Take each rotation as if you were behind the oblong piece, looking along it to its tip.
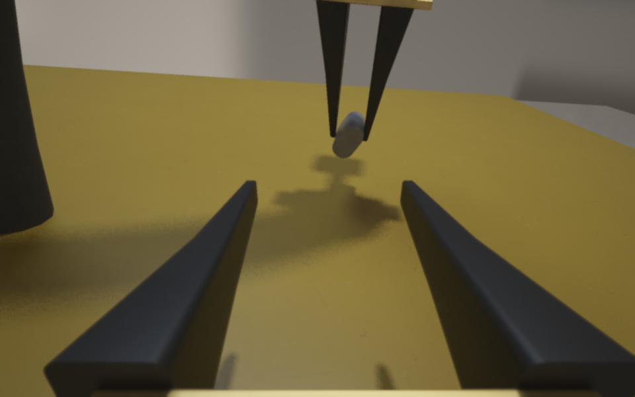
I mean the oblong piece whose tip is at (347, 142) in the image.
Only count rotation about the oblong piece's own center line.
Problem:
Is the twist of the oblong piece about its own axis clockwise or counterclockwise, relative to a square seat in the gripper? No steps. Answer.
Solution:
counterclockwise
